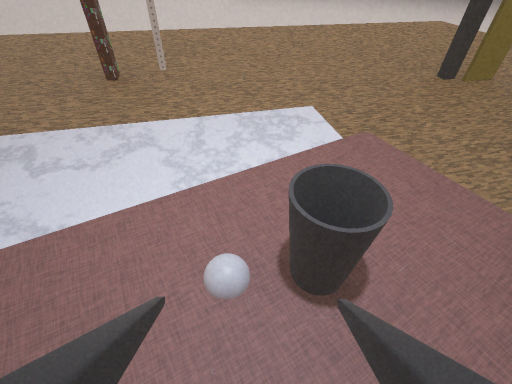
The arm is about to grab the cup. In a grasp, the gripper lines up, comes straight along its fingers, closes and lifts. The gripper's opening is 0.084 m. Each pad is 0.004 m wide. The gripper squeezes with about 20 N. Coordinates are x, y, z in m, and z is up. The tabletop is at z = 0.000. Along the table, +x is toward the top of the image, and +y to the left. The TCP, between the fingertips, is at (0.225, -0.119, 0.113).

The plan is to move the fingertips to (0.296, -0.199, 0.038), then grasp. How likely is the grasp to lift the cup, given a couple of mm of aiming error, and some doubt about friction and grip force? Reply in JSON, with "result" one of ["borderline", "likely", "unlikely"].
{"result": "unlikely"}
